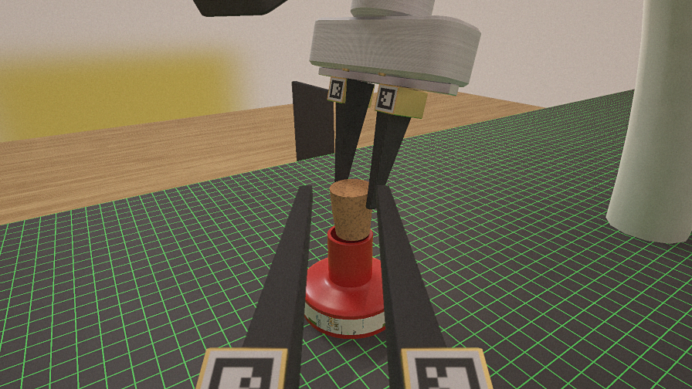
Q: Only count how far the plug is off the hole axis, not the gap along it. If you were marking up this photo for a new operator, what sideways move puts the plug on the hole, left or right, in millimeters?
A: Left, 2.1 mm
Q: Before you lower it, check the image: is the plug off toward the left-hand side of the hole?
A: No
